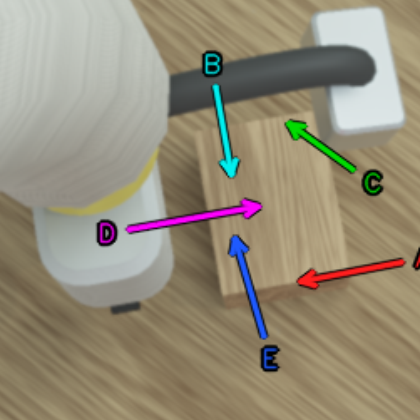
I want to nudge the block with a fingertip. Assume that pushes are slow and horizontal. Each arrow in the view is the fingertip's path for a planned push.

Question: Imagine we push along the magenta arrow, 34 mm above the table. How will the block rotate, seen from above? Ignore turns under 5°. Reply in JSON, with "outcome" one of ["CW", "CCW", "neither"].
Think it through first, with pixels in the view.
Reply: The push goes from (129, 229) to (258, 206).
In the view, it goes mostly right.
The center of mass is at (272, 211). Projected to the push's height, it's at (271, 204).
The push's line passes through the center of mass.
Pushing right, through the center of mass, slides it with almost no turn.
Answer: {"outcome": "neither"}
